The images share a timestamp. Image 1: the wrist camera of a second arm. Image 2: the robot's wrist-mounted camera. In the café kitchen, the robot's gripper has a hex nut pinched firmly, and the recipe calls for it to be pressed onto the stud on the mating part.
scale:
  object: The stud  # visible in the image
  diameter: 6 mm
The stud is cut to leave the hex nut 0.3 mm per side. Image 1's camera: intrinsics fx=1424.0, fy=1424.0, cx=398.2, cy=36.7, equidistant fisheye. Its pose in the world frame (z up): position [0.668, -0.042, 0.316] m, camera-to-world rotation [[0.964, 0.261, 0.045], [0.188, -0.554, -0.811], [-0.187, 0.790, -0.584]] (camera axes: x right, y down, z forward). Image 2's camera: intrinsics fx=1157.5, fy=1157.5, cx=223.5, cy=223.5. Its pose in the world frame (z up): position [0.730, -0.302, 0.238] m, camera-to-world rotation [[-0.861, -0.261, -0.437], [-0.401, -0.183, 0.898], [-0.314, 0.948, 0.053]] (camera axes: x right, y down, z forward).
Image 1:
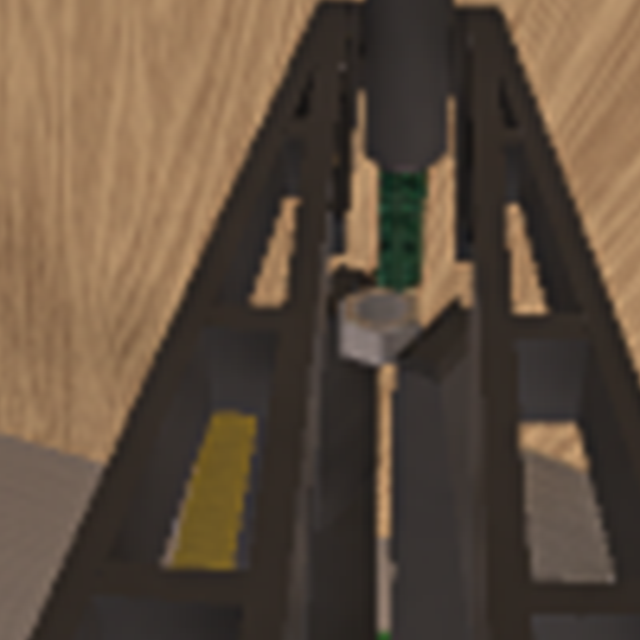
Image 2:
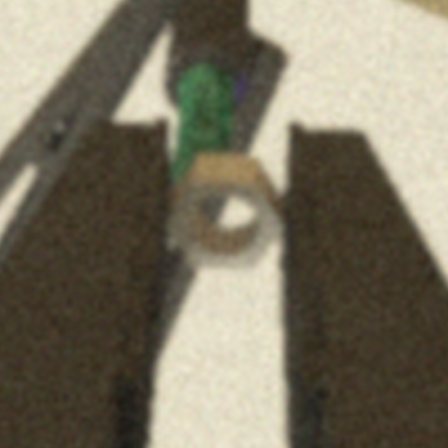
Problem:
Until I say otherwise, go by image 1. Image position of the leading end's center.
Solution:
(381, 308)

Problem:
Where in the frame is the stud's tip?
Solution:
(399, 281)

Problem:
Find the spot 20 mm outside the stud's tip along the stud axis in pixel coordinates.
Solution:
(394, 409)

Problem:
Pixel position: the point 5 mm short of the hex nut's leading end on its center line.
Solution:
(382, 341)

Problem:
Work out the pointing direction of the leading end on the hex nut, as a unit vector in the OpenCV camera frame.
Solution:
[-0.02, -0.92, -0.38]

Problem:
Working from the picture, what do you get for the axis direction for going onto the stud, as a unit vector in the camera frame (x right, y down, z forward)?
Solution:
[0.03, -0.92, -0.40]

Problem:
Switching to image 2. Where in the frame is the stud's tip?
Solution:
(200, 171)

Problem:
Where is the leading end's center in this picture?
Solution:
(227, 197)

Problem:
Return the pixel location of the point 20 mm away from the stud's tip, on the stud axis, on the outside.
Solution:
(192, 295)

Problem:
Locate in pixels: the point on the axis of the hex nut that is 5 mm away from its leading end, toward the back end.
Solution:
(223, 226)

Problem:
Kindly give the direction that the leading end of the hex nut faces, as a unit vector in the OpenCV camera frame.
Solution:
[0.07, -0.55, 0.83]

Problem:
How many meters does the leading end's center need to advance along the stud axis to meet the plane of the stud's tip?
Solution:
0.0053 m

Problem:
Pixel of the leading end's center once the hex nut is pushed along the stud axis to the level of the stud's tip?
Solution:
(228, 167)

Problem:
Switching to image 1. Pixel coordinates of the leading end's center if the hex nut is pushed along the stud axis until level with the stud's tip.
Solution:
(382, 272)

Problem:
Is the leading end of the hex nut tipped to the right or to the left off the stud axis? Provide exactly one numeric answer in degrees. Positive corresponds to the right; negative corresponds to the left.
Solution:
-3

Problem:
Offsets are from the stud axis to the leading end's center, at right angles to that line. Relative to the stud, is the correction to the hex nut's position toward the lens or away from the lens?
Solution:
Toward the lens
